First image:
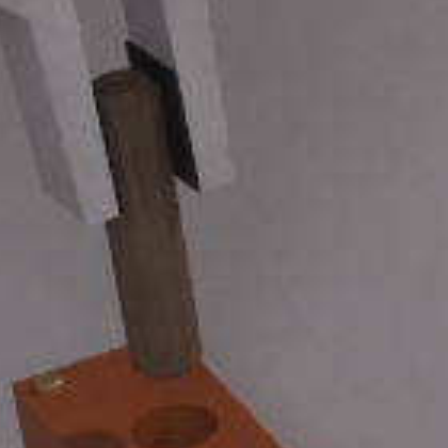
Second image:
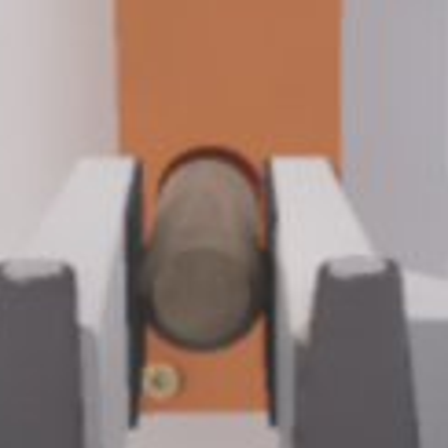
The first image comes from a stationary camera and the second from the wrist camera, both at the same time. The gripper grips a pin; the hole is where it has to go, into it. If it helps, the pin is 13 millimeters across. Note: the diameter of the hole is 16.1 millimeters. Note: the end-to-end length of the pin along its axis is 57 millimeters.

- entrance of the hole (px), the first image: (174, 427)
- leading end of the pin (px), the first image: (168, 365)
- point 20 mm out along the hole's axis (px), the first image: (158, 333)
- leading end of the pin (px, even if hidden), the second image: (207, 205)
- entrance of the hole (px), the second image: (210, 199)
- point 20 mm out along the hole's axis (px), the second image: (210, 222)
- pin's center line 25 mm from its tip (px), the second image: (205, 238)
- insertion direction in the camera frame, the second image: [-0.04, -0.18, 0.98]
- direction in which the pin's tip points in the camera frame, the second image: [-0.04, -0.18, 0.98]
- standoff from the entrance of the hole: 13.7 mm
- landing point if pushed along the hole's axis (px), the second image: (207, 191)
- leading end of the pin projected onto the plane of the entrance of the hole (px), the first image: (179, 429)
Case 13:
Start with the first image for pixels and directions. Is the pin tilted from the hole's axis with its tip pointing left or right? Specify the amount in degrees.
0°
